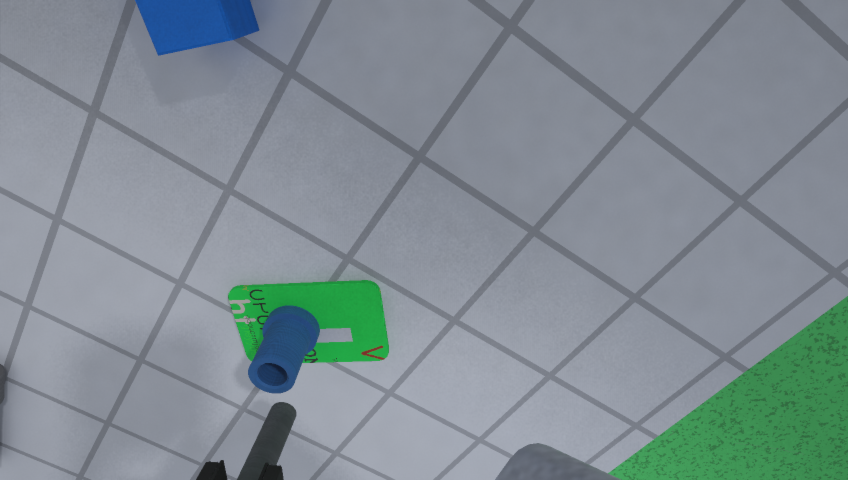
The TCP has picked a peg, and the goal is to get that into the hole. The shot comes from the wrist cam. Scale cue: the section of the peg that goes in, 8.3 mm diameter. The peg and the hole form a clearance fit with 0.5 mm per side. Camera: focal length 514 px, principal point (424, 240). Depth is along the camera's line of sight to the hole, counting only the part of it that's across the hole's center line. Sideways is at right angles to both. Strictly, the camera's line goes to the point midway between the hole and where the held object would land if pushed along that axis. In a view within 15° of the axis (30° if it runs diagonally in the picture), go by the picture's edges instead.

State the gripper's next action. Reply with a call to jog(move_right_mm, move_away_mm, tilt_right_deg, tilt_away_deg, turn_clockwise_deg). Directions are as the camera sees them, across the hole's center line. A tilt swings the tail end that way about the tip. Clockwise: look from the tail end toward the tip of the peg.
jog(-7.6, -11.4, 2, 5, 0)
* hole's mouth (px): (271, 376)
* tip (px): (283, 412)
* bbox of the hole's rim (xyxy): [256, 364, 286, 387]
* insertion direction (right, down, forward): [0.06, -0.48, 0.88]
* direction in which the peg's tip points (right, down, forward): [0.06, -0.40, 0.92]
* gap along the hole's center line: 2 mm
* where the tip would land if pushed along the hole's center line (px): (285, 408)
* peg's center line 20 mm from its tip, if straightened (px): (262, 467)
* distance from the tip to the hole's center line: 14 mm
